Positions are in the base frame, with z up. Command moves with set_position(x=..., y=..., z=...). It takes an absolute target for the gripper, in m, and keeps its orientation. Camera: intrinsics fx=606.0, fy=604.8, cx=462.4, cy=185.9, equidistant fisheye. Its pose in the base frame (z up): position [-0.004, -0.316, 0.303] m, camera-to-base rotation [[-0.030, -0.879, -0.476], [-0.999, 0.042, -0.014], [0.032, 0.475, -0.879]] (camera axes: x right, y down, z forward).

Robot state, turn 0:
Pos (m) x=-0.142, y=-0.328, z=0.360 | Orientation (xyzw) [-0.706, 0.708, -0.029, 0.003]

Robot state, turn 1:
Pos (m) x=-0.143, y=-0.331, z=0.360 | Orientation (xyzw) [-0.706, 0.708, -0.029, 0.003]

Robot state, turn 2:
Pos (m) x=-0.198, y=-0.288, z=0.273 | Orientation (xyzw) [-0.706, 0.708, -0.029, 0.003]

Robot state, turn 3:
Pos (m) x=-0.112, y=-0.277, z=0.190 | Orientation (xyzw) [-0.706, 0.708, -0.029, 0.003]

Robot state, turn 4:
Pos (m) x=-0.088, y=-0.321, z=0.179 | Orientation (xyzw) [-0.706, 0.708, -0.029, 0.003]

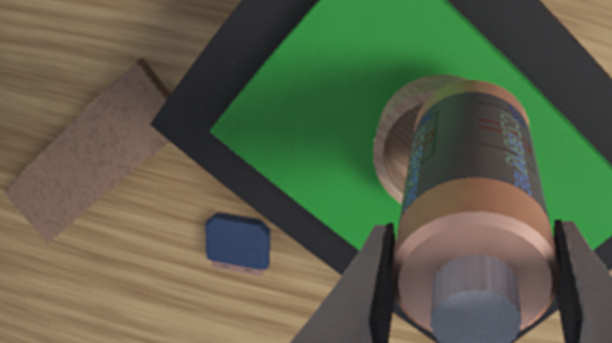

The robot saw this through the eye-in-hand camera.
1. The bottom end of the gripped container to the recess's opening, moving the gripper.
set_position(x=-0.100, y=-0.311, z=0.174)
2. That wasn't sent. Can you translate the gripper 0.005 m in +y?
set_position(x=-0.088, y=-0.316, z=0.179)
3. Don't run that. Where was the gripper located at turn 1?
x=-0.143, y=-0.331, z=0.360
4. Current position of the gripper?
x=-0.088, y=-0.321, z=0.179
